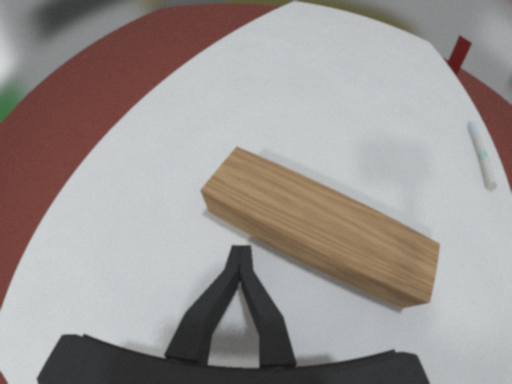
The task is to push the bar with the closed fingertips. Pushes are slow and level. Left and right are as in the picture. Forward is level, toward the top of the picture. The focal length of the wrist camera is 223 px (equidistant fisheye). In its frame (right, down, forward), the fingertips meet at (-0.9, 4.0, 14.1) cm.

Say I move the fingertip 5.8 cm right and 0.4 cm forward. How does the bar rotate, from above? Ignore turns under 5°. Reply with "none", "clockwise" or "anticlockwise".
none
